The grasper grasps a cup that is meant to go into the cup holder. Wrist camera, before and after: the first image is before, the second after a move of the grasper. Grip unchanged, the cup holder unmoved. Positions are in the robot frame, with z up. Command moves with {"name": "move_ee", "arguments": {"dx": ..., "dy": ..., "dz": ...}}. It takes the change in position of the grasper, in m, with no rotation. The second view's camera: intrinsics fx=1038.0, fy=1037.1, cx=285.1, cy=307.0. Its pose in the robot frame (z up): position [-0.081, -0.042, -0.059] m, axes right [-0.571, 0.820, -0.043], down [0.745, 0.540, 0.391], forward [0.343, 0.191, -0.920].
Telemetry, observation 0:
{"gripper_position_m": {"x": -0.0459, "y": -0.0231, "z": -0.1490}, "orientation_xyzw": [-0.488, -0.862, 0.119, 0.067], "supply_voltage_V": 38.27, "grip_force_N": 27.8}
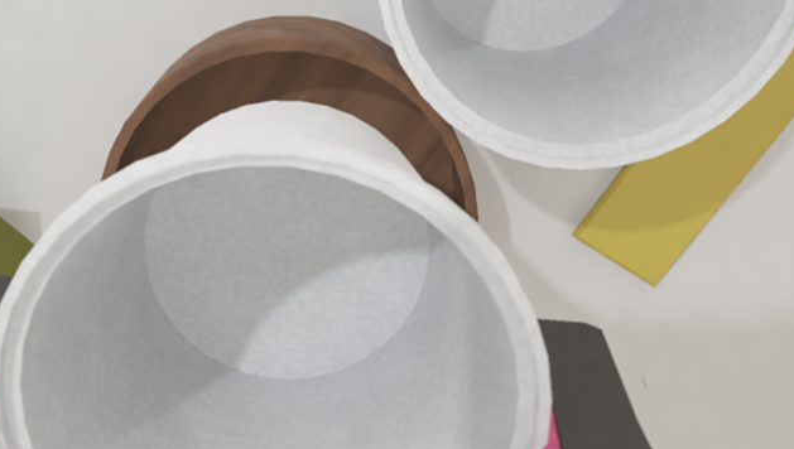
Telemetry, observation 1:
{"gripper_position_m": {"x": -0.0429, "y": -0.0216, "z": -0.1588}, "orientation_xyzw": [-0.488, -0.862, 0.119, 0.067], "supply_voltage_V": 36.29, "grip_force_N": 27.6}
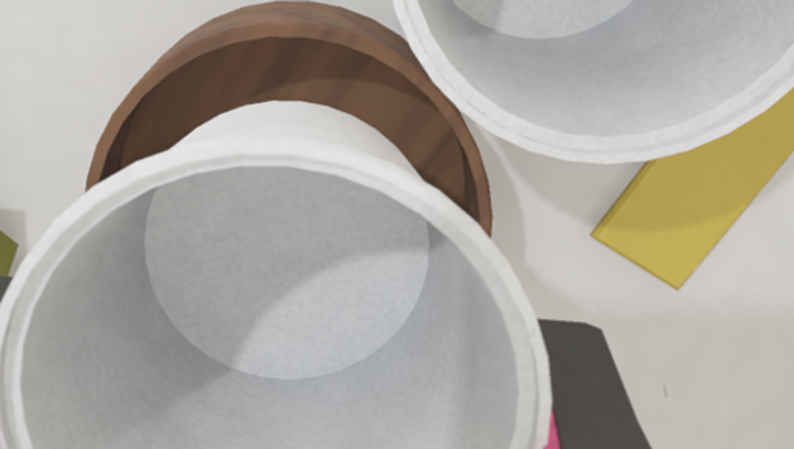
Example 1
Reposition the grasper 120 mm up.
{"name": "move_ee", "arguments": {"dx": 0.0000, "dy": 0.0000, "dz": 0.1200}}
